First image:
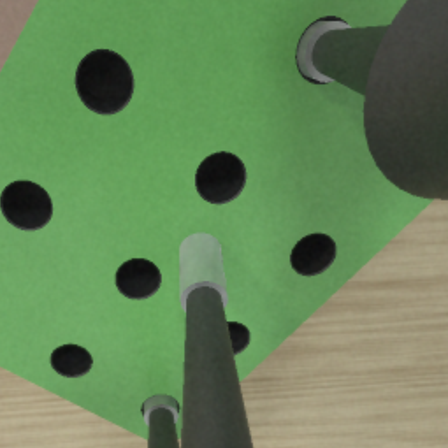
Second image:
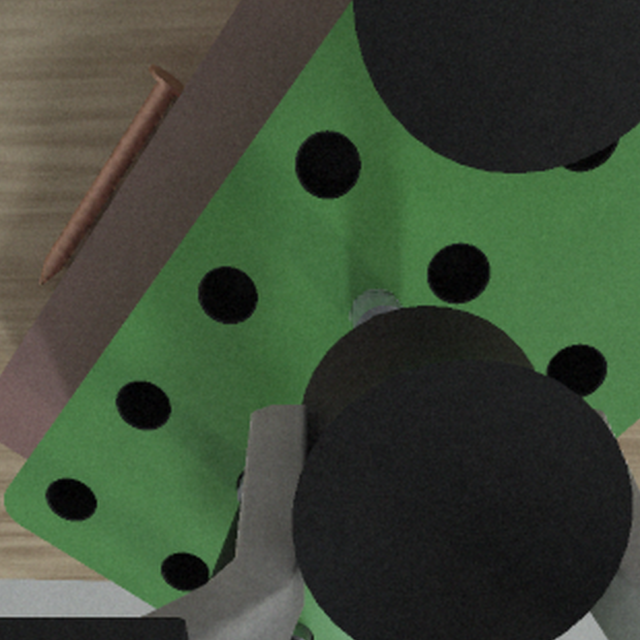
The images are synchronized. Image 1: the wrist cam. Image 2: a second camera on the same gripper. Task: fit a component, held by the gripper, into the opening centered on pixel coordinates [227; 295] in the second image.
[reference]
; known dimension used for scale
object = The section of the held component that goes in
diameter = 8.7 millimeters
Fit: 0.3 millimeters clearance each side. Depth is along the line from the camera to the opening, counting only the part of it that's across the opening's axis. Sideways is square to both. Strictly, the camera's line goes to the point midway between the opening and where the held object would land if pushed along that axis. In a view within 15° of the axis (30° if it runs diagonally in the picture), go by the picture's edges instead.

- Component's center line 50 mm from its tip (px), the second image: [412, 403]
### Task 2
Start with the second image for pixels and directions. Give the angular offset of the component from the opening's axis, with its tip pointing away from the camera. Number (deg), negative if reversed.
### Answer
10
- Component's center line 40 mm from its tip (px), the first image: [212, 400]
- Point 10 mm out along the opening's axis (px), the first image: [329, 276]
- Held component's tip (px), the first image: [199, 250]
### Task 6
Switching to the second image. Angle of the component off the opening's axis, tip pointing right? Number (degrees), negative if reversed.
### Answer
-1
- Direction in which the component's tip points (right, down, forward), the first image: [0.00, -0.69, 0.72]
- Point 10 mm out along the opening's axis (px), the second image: [216, 316]
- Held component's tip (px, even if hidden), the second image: [376, 314]
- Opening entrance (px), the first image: [313, 255]
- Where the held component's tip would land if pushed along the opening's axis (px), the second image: [376, 312]
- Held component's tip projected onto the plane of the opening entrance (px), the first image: [199, 248]
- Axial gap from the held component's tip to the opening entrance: 0.9 mm
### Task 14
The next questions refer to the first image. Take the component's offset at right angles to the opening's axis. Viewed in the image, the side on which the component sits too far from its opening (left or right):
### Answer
Left
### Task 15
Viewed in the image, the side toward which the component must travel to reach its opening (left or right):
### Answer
Right
